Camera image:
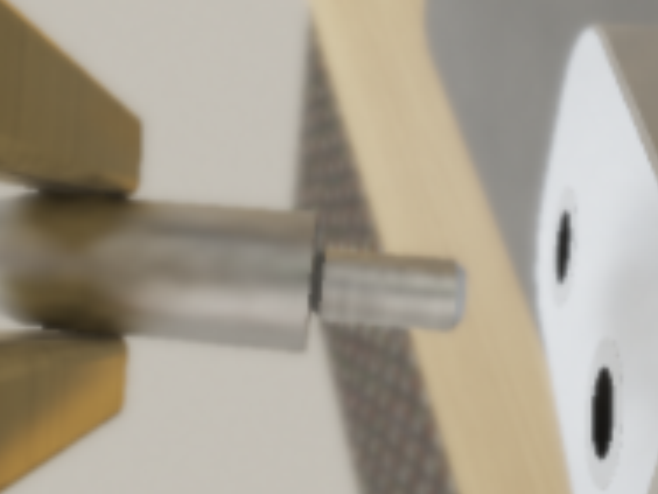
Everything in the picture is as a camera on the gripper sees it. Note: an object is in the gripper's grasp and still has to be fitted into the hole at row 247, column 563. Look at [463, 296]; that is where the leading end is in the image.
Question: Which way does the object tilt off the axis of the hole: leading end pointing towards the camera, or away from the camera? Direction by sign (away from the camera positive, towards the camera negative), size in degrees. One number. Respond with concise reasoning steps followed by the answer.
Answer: If it were straight, the object would be seen about 84° from end-on
It's seen about 84° from end-on
Its rear end leans 84 - 84 = 0°
Final answer: 0

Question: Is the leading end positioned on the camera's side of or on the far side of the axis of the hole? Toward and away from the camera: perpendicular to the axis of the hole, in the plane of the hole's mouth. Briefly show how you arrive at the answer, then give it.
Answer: Leading end at [463, 296], hole at [563, 247]
Gap along the axis ≈ 8.0 mm
Pushed straight in, it lands at [579, 304]
Its miss has a component of 20.0 px towards the camera
Scale that way ≈ 2.83 px/mm
Offset = 20.0 / 2.83 = 7.1 mm
Final answer: camera's side

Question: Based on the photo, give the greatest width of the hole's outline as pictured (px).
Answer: 77 px

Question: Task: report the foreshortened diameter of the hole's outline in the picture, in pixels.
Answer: 16 px

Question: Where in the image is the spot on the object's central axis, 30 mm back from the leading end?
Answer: [67, 261]

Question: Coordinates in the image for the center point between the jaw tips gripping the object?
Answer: [99, 264]

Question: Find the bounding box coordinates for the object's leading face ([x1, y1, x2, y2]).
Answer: [460, 270, 467, 322]

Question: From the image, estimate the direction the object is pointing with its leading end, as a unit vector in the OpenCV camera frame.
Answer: [0.98, 0.08, -0.18]

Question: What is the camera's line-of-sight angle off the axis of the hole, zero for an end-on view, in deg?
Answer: 79°

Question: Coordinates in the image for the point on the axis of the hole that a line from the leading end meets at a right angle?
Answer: [457, 240]

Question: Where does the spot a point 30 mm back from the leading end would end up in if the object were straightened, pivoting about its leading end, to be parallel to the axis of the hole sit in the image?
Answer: [67, 268]
